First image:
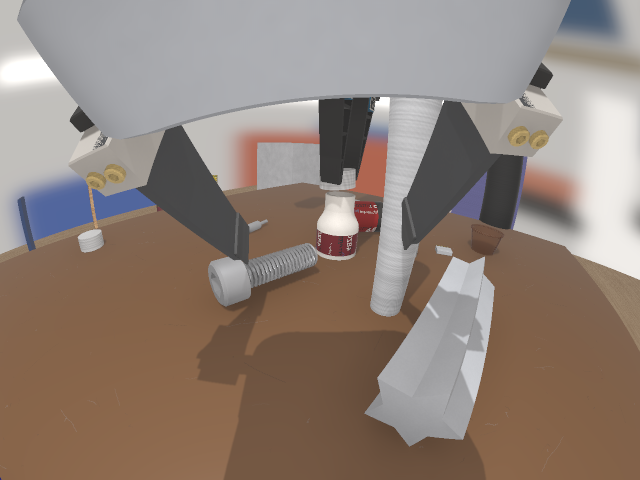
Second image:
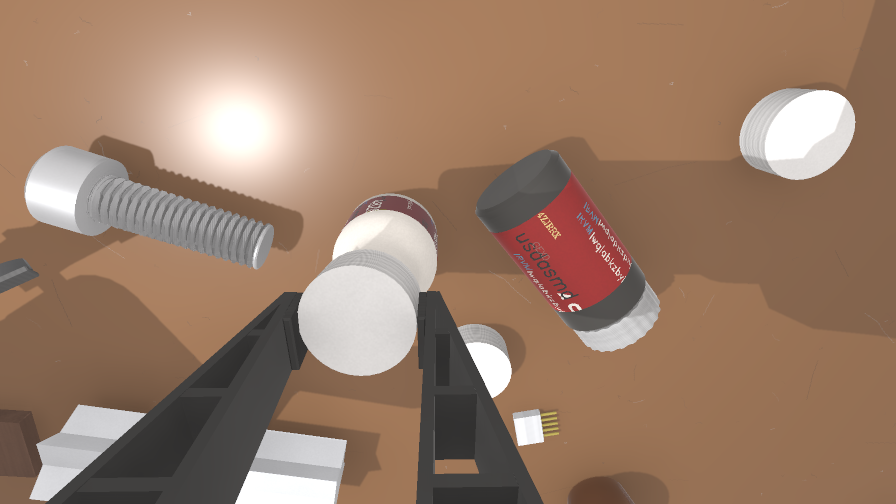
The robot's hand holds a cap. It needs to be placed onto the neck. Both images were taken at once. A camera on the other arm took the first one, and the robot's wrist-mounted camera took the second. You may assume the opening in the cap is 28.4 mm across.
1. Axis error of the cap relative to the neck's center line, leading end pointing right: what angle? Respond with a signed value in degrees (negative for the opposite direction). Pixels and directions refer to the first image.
7

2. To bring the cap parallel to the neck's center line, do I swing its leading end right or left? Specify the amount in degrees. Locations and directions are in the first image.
Left, 7°
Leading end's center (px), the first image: (337, 187)
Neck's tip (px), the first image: (340, 194)
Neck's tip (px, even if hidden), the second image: (374, 299)
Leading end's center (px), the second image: (368, 300)
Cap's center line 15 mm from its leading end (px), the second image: (358, 320)
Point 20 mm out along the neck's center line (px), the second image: (365, 332)
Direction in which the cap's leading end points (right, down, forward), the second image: [0.04, -0.28, 0.96]
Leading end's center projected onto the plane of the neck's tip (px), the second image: (371, 291)
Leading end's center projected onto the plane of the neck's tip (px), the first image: (337, 193)
